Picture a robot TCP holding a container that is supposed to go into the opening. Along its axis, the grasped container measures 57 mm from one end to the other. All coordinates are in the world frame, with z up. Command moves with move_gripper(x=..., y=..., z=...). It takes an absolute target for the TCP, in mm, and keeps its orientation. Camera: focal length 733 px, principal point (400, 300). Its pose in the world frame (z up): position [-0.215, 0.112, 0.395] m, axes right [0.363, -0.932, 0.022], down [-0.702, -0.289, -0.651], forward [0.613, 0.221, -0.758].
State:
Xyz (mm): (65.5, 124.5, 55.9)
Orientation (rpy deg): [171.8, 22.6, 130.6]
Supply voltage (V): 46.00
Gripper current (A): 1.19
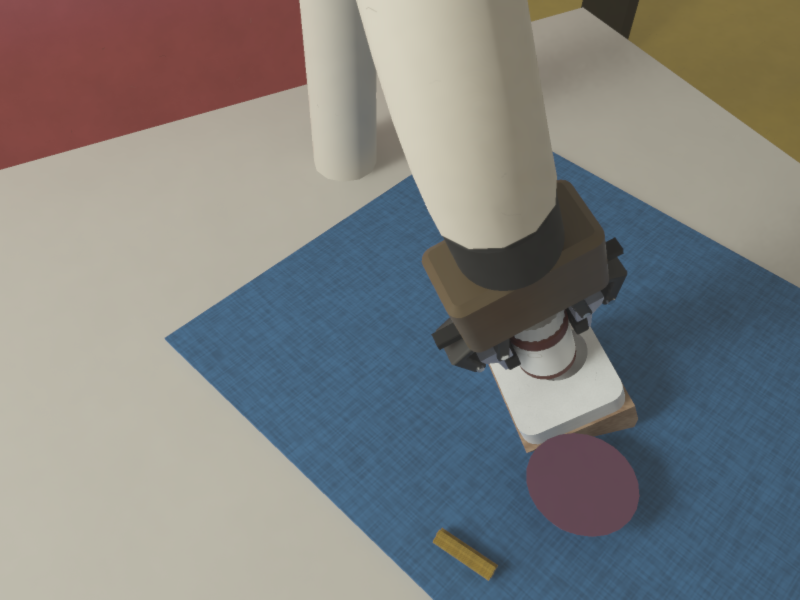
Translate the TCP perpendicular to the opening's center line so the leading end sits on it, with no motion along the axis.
move_gripper(x=70.7, y=121.4, z=58.2)

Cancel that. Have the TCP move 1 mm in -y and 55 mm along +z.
move_gripper(x=65.5, y=123.5, z=110.9)

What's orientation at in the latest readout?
[171.8, 22.6, 130.6]
